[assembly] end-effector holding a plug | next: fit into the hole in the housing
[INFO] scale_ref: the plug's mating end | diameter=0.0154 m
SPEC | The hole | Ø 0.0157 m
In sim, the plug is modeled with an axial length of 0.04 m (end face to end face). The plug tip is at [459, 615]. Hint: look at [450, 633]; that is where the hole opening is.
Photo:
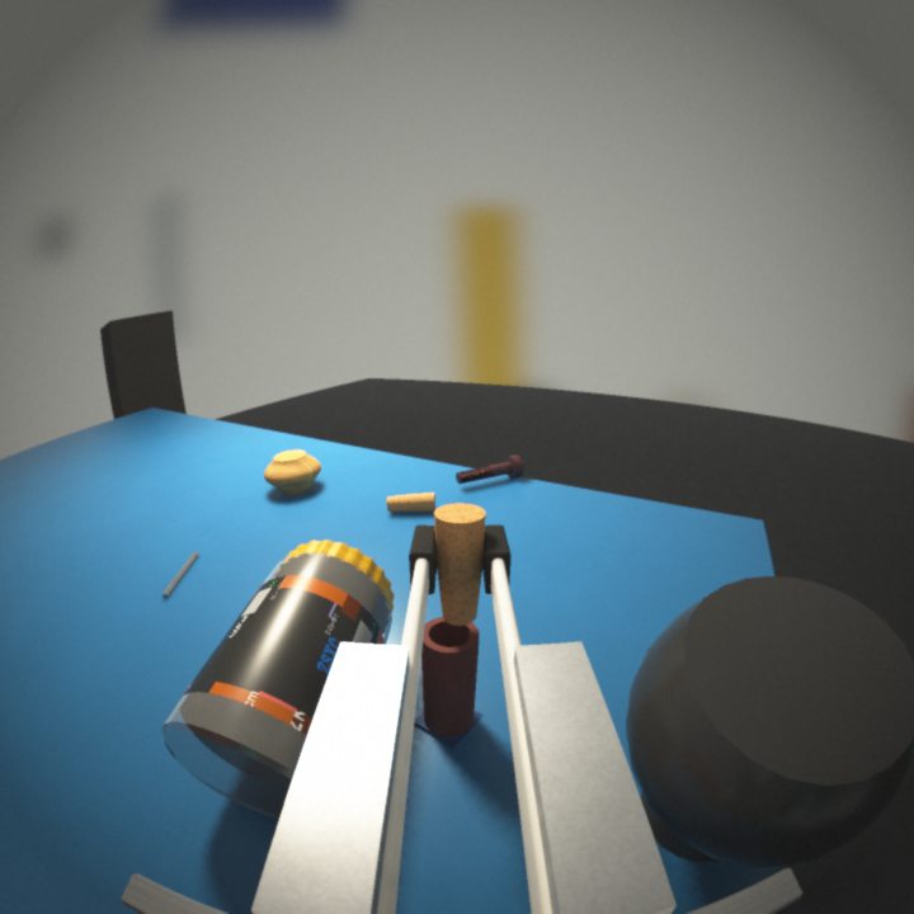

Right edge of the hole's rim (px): [471, 633]
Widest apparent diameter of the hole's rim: 43 px
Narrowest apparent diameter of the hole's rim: 26 px
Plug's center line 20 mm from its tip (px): [459, 568]
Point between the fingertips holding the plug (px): [459, 544]
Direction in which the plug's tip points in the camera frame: [0.00, 0.97, 0.26]
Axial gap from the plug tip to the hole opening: 7.5 mm
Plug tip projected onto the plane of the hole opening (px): [459, 630]

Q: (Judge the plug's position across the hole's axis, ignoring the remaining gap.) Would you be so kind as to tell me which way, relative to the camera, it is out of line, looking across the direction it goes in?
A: Away from the camera

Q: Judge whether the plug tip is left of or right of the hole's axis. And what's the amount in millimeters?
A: 3.3 mm right

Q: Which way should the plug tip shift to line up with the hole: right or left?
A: Left

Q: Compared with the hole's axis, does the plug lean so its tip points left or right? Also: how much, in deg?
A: 1.2 degrees right
